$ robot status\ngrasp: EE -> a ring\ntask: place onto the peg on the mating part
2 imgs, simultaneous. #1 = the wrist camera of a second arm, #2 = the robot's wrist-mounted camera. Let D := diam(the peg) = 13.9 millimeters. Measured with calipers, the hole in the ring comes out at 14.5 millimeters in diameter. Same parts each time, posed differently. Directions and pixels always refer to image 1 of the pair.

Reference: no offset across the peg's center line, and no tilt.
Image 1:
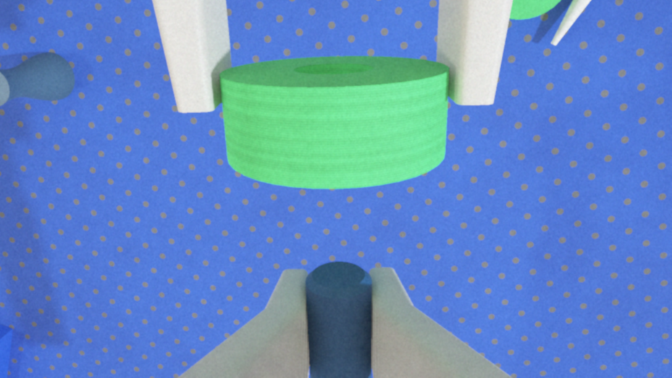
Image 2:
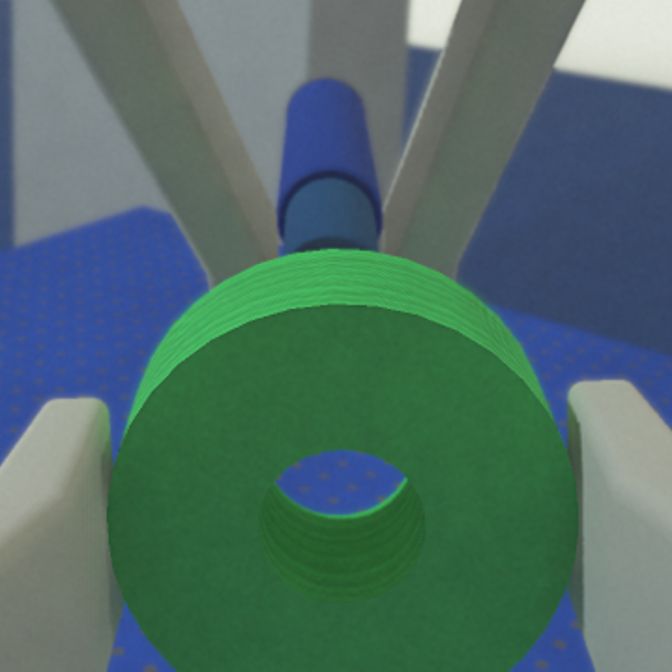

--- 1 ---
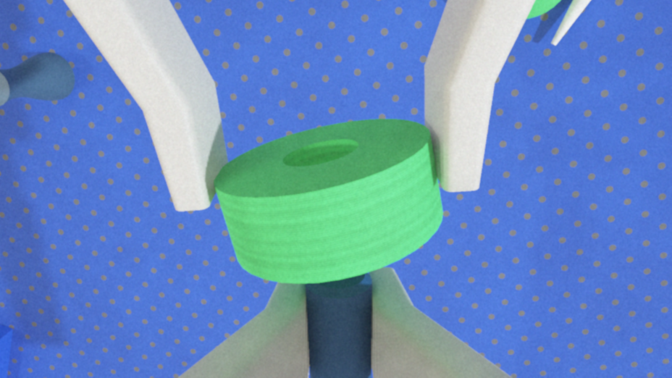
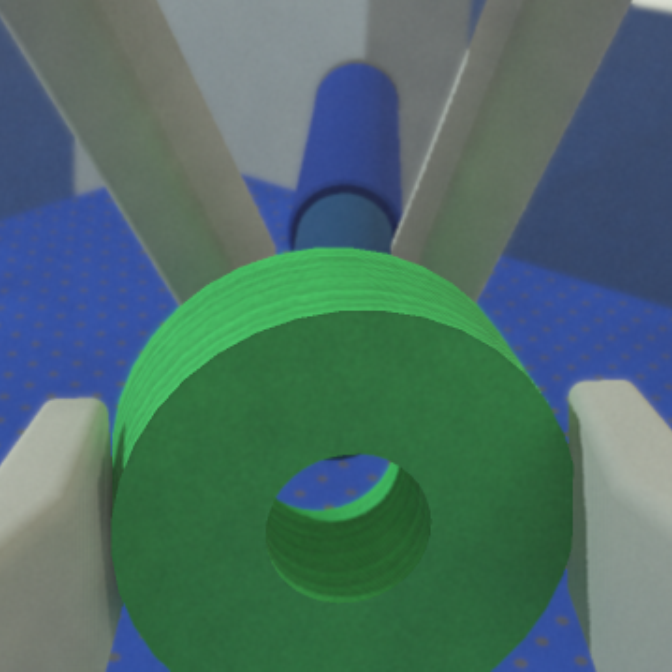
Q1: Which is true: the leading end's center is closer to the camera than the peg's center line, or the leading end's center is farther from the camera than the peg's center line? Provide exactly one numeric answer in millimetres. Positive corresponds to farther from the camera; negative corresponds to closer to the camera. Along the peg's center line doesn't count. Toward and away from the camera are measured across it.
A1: -2.3
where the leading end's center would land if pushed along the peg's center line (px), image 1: [339, 279]
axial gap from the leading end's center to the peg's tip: 11.9 mm
